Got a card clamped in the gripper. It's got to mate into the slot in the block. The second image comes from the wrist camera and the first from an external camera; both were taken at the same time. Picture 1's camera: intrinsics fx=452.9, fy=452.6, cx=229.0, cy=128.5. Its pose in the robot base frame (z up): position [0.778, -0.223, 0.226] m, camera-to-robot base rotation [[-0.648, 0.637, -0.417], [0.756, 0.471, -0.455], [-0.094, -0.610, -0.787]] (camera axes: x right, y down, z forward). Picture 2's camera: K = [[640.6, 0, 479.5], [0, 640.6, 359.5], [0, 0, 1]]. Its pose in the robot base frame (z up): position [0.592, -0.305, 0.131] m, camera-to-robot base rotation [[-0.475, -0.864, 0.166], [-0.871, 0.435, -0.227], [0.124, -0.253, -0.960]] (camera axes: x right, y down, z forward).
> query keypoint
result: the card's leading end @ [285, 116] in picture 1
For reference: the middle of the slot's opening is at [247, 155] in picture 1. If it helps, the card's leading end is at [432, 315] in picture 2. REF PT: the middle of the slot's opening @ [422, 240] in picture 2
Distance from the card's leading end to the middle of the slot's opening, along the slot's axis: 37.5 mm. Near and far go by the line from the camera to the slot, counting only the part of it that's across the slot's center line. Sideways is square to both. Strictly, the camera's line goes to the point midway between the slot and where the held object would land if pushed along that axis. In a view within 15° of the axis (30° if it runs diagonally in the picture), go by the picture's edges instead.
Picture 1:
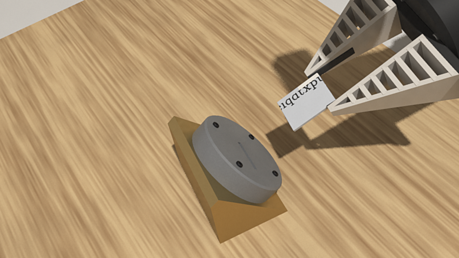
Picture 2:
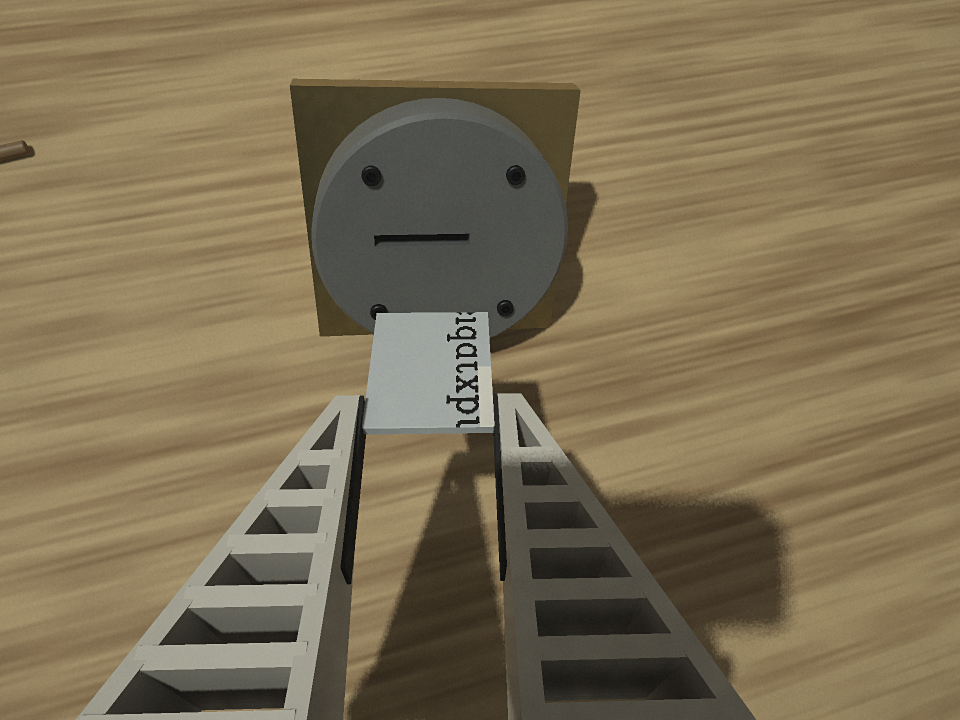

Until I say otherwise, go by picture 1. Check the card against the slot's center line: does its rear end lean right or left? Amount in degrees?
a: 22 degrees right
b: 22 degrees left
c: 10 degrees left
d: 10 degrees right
d

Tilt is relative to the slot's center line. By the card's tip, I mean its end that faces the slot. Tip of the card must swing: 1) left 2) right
2

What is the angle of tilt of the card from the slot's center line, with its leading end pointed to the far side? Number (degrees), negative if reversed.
-4

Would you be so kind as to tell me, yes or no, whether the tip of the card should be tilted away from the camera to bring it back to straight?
Yes

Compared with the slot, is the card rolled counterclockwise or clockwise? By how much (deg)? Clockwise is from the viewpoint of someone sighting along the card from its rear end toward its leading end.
counterclockwise, 3 degrees
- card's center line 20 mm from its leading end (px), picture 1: [311, 98]
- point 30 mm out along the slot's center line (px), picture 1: [277, 124]
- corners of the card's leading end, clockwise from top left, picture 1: [276, 102], [278, 103], [294, 131], [293, 130]
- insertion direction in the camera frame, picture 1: [-0.63, 0.69, 0.35]
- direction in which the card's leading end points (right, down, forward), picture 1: [-0.77, 0.57, 0.29]
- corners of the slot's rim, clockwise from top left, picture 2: [374, 235], [469, 233], [469, 244], [374, 246]
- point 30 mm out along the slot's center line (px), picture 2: [431, 297]
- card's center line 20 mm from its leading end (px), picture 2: [430, 382]
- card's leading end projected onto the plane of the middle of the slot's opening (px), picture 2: [421, 241]
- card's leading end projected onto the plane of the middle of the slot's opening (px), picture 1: [247, 155]
